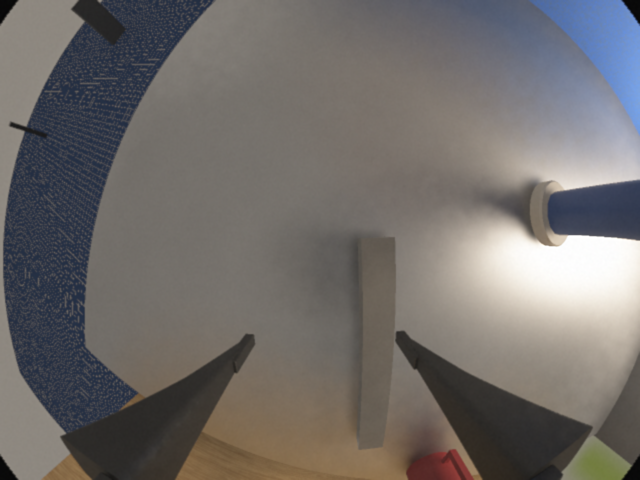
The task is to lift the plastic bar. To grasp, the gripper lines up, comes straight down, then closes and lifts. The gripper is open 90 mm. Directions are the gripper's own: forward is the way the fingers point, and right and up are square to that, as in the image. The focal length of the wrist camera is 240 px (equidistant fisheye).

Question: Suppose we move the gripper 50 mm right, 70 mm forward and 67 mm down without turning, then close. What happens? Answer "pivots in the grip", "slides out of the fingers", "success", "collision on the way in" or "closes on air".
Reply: success

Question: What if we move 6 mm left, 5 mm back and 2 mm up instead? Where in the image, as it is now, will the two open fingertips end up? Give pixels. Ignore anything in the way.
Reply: (244, 339) and (389, 337)

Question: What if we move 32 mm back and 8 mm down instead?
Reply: (241, 376) and (410, 372)
